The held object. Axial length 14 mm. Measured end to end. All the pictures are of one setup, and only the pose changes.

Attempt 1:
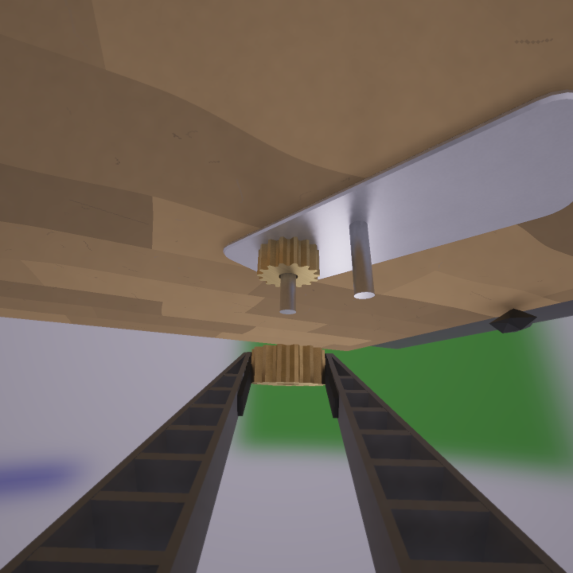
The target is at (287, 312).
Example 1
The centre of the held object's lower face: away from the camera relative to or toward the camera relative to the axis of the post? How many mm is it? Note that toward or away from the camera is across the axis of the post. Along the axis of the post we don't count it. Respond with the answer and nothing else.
Toward, 5.9 mm
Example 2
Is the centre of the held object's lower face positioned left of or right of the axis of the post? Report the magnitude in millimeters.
Right, 0.4 mm
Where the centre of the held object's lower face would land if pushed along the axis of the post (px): (288, 308)

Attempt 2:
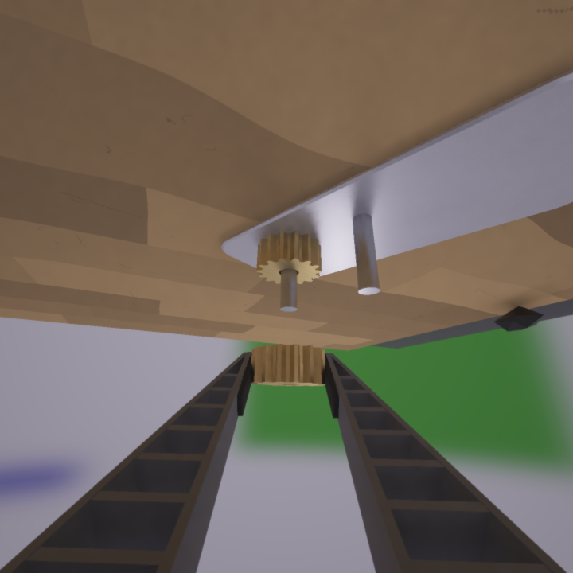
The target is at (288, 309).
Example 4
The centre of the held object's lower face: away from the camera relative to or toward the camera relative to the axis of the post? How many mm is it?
0.0 mm
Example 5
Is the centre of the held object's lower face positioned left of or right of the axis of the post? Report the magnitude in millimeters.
0.0 mm
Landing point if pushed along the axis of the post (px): (288, 309)

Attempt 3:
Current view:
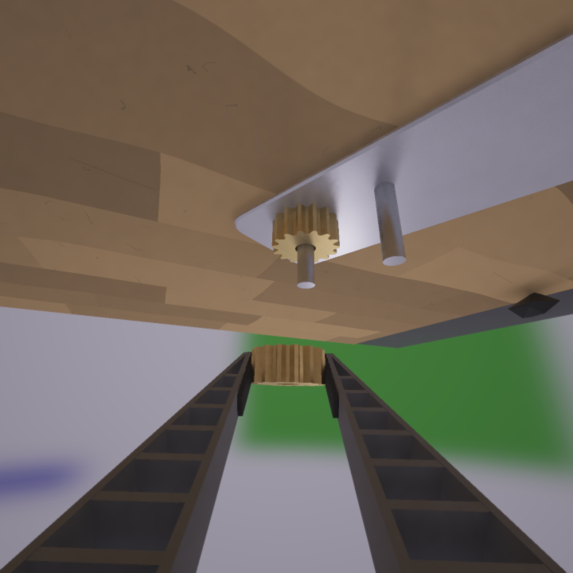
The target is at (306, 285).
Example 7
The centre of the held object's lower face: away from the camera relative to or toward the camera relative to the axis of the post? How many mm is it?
Away, 9.0 mm
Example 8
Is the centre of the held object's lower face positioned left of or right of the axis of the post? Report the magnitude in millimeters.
Left, 8.1 mm
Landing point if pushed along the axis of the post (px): (288, 292)

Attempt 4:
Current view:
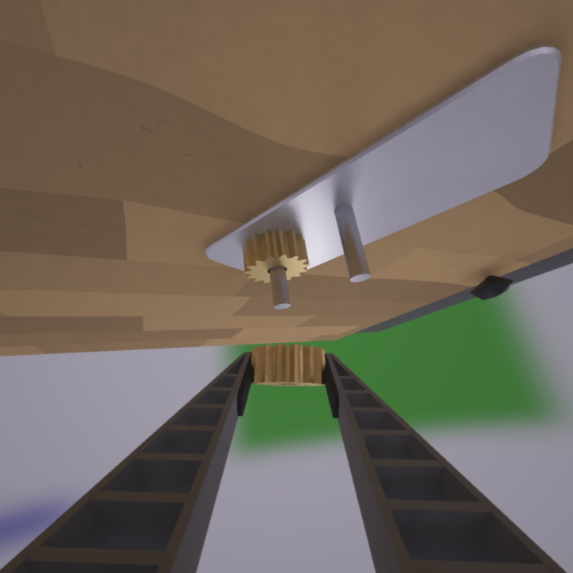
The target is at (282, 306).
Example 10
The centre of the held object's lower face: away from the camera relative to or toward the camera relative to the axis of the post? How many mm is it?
Toward, 0.1 mm
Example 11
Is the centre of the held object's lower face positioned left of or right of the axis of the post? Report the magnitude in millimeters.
0.0 mm
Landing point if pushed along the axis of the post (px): (282, 306)

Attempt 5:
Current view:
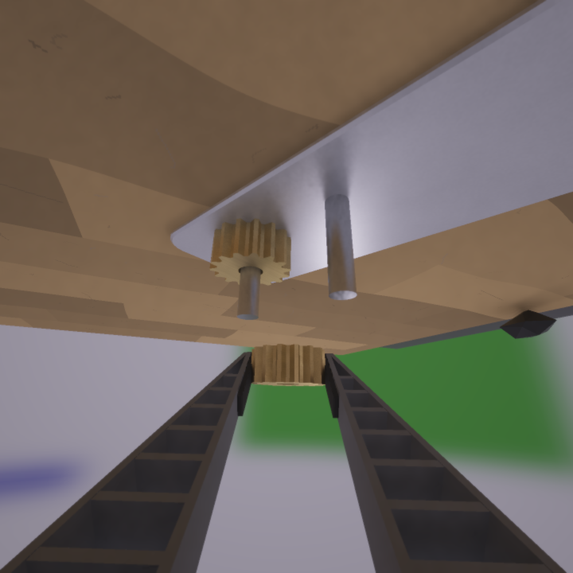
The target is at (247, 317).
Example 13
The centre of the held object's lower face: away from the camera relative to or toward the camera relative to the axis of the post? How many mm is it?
Away, 25.2 mm
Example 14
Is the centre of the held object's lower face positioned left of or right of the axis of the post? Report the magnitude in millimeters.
Right, 17.2 mm
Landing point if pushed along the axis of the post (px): (288, 332)
